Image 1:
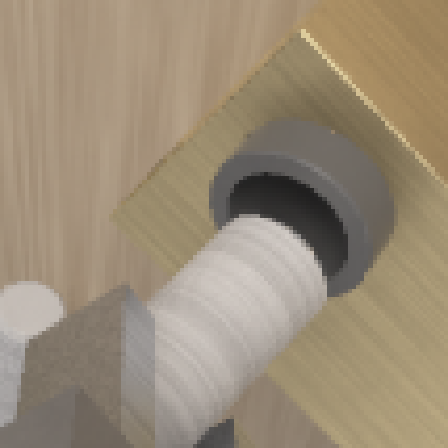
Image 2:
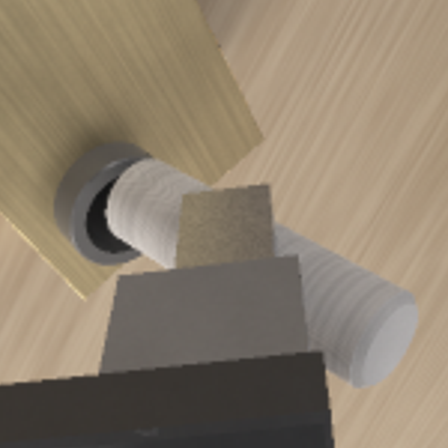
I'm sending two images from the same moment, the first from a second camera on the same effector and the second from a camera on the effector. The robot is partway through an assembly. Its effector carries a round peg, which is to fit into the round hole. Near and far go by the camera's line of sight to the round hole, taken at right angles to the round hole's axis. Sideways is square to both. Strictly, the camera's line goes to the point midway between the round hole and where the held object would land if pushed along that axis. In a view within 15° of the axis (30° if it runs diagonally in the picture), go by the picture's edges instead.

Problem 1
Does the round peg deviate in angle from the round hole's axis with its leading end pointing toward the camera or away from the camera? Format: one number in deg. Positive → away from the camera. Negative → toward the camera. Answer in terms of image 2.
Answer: -5
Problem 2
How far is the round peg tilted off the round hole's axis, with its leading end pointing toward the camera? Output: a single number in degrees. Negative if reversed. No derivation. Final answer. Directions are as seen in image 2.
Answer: 5
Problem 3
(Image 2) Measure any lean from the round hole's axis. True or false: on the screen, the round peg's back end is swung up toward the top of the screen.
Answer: True
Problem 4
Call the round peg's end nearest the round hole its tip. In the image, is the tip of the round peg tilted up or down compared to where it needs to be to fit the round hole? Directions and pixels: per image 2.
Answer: down
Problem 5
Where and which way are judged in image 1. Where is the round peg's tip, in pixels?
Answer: (281, 260)
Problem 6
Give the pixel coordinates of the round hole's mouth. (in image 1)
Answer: (286, 229)
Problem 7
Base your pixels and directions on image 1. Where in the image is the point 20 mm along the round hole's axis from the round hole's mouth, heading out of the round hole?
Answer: (209, 327)
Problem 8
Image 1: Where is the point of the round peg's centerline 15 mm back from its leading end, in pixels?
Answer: (211, 331)
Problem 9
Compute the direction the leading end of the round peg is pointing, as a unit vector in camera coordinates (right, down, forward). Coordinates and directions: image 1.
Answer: [0.65, -0.66, 0.37]
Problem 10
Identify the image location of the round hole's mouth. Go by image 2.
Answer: (126, 213)
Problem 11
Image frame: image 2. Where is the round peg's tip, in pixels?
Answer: (136, 197)
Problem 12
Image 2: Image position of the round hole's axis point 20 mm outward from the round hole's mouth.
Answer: (181, 264)
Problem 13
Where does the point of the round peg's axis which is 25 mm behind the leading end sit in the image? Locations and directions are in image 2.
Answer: (228, 250)
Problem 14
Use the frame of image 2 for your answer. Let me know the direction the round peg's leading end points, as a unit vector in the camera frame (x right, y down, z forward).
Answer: [-0.72, -0.43, 0.55]
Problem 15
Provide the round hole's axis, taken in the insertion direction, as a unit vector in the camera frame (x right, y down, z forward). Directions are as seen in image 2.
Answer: [-0.59, -0.50, 0.64]
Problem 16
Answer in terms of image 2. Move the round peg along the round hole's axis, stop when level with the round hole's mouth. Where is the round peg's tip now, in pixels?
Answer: (133, 194)
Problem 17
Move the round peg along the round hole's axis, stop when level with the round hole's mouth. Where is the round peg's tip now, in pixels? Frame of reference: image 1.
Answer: (286, 253)
